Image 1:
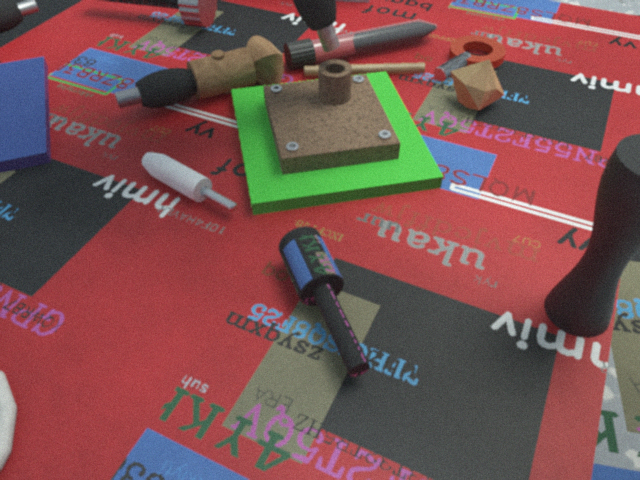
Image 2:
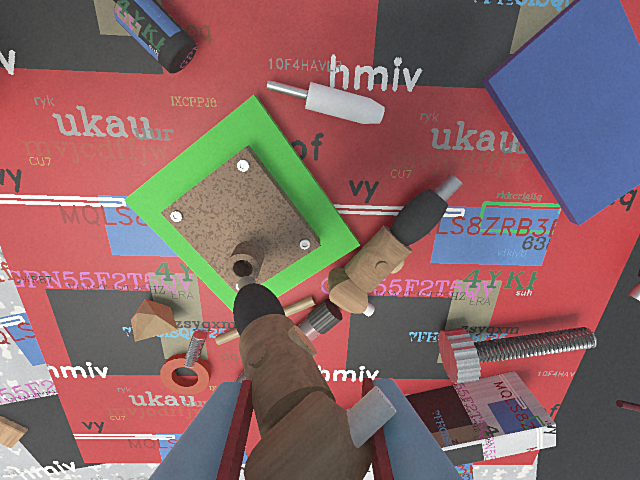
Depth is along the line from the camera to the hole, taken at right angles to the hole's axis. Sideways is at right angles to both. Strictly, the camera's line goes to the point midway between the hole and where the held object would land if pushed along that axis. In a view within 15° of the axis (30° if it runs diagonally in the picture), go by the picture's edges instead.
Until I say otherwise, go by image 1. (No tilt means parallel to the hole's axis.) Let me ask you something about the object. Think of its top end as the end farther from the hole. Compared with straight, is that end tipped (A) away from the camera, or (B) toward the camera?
A
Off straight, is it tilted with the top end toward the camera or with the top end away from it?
Top away
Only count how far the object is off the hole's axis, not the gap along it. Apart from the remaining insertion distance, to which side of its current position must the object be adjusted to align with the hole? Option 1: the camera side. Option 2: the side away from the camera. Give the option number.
1
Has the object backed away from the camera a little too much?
Yes
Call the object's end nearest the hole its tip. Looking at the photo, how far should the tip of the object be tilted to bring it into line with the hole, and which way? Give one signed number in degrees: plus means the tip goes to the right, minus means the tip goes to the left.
-20°
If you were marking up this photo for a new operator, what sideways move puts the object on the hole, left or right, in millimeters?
Right, 1.6 mm
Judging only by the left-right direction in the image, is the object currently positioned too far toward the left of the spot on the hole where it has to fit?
Yes
